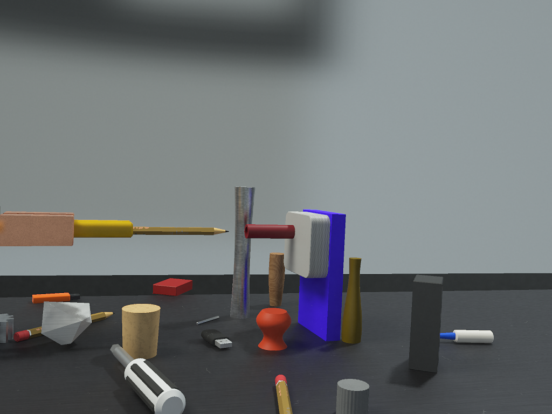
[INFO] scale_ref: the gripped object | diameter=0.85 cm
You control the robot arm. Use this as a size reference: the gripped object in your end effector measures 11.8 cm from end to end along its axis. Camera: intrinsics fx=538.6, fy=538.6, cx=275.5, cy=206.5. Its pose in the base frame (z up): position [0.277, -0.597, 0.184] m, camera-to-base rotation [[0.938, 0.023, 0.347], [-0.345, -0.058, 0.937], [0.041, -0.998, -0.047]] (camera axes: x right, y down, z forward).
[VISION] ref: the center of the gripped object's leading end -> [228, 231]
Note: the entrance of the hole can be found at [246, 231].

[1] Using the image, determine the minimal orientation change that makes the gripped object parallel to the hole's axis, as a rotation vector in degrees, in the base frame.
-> [0, 0, 0]
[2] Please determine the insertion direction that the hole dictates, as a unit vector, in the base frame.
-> [1.00, 0.00, 0.00]
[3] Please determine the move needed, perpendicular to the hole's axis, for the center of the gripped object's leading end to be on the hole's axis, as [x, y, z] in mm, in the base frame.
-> [0.0, 0.0, 0.1]
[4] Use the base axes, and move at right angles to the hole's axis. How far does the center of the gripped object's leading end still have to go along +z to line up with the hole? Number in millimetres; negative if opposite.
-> 0.1
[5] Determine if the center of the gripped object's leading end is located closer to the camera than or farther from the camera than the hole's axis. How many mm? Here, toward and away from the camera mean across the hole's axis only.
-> Unclear from this view: somewhere between 11.0 mm closer and 4.0 mm farther. A closer look or another angle would help.
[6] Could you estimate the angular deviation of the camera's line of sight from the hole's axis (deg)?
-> 72.8°
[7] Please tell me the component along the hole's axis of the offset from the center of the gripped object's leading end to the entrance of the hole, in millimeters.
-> 18.4 mm
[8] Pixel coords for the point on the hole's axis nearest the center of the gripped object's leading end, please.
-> [228, 231]
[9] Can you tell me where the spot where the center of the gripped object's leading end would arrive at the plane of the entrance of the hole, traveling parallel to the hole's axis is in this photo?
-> [246, 231]
